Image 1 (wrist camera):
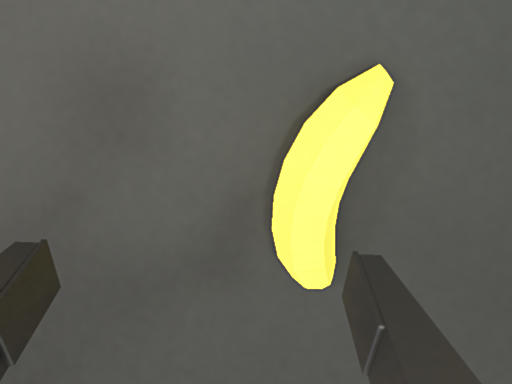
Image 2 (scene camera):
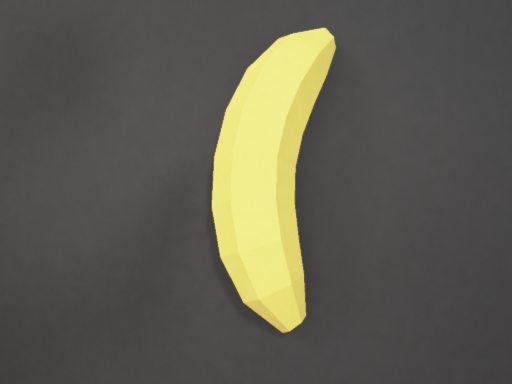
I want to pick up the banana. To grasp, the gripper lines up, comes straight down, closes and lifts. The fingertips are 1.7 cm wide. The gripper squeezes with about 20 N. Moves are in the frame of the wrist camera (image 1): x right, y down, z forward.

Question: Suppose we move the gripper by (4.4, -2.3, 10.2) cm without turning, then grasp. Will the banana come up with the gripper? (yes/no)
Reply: yes

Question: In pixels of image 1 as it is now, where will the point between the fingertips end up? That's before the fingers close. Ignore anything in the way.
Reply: (311, 188)

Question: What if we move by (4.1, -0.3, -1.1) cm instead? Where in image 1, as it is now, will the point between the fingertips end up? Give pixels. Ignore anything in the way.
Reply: (369, 266)

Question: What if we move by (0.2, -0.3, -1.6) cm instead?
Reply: (200, 268)

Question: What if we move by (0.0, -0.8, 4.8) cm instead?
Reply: (219, 224)

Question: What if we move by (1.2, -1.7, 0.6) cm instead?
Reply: (249, 205)

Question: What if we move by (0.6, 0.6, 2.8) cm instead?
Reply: (230, 270)

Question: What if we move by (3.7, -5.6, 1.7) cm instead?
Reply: (328, 77)

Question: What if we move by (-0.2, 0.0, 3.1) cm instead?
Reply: (210, 250)
